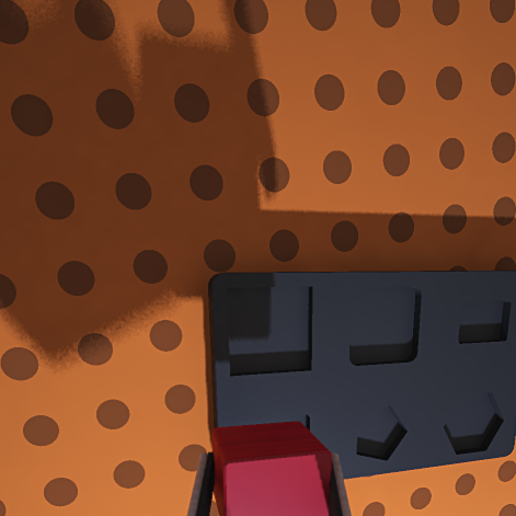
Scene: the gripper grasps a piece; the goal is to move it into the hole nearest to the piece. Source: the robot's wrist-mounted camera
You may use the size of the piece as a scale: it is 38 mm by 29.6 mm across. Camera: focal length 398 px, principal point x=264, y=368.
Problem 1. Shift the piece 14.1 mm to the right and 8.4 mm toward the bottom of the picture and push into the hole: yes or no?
Yes. It's already straight, so go ahead.
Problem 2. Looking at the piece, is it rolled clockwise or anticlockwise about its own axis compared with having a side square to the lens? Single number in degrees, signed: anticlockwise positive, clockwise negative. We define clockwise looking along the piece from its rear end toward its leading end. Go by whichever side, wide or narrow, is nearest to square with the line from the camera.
-27
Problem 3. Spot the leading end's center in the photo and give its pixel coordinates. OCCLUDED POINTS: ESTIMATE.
x=257, y=456
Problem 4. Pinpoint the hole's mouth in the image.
x=272, y=447
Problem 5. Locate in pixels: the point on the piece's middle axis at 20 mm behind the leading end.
x=269, y=479
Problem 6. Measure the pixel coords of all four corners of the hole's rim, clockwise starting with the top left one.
x=233, y=421, x=310, y=414, x=309, y=470, x=234, y=480
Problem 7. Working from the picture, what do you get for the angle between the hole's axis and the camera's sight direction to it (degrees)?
28
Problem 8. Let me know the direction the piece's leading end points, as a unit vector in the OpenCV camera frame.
[-0.24, -0.20, 0.95]
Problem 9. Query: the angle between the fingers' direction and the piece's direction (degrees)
23
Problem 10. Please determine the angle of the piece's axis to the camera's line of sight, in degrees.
28
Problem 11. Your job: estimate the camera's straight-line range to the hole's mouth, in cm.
20.2 cm
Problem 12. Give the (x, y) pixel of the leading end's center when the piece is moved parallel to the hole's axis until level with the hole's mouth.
x=244, y=433
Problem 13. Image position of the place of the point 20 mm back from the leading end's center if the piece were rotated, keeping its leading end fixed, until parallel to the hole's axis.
x=269, y=479
